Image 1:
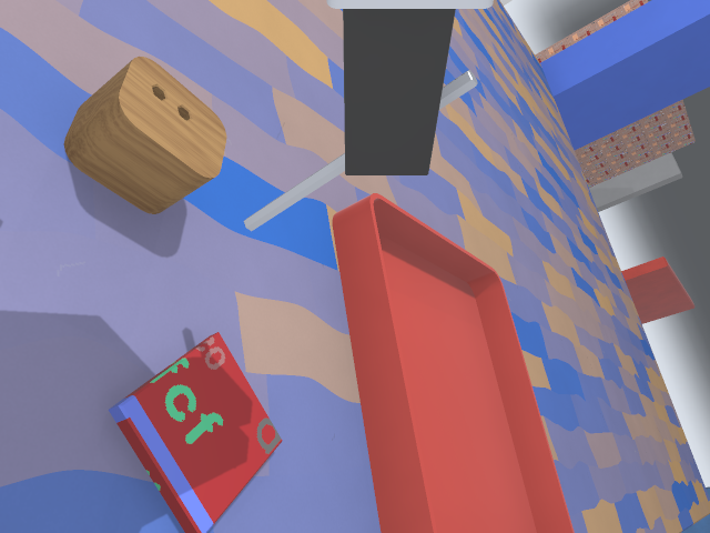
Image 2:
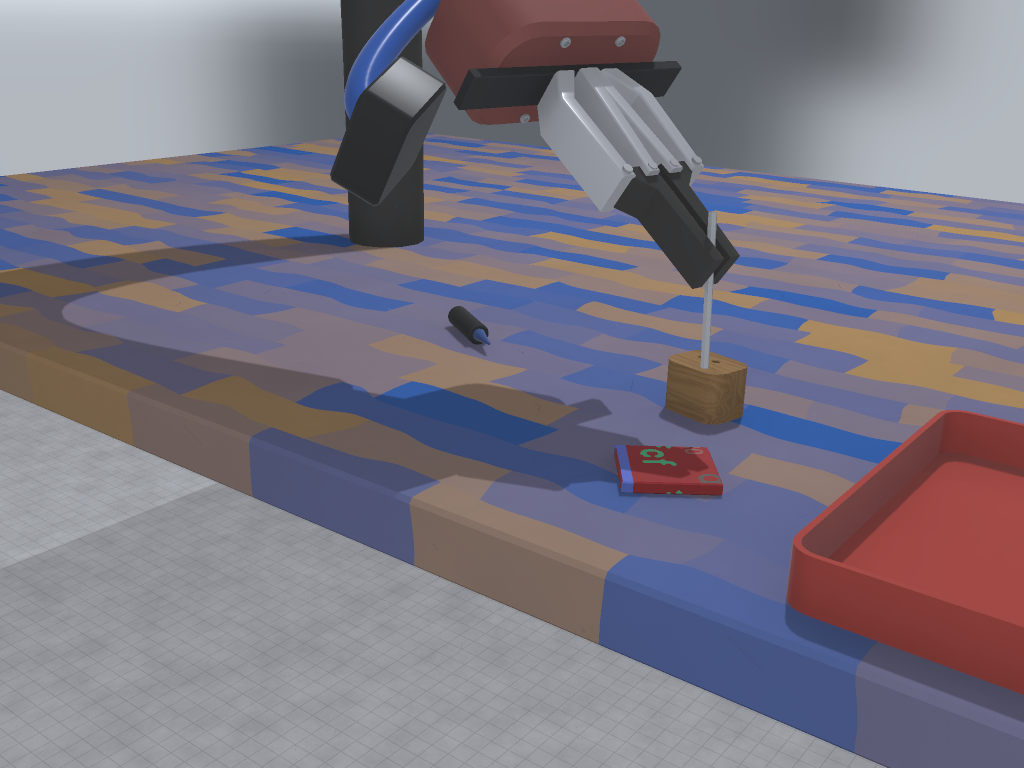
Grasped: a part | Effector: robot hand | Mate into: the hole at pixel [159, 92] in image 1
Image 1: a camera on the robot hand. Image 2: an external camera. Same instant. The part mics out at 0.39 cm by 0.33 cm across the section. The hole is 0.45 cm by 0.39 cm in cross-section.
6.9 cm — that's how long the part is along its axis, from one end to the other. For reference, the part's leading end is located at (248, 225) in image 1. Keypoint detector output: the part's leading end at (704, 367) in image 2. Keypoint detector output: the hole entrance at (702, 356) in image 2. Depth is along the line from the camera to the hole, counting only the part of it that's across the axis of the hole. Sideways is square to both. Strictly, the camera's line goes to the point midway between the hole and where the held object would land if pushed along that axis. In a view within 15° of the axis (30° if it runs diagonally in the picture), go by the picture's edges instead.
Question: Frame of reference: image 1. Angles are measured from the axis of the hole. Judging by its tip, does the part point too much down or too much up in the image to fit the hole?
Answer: down
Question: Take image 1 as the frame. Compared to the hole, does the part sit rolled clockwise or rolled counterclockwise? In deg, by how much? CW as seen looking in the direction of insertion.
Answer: Unclear from this view: somewhere between 16° clockwise and 15° counterclockwise. A closer look or another angle would help.
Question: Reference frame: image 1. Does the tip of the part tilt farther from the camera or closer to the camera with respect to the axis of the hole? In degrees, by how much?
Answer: Farther, 1°
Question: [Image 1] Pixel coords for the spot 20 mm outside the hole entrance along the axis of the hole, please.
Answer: (209, 52)
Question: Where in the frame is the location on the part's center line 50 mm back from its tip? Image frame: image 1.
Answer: (400, 125)
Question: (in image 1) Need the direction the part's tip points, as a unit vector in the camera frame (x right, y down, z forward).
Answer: [-0.76, 0.40, 0.51]
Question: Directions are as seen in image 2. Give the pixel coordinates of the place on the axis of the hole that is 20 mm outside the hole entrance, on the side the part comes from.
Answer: (705, 316)
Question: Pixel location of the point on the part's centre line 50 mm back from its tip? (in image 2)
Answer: (710, 255)
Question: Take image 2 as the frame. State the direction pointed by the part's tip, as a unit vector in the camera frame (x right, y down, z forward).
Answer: [0.00, 0.96, 0.28]
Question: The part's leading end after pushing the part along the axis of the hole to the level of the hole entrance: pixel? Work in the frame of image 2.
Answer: (703, 386)
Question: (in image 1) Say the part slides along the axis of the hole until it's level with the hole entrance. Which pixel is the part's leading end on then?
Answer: (226, 237)
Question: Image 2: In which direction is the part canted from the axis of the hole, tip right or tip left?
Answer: Right
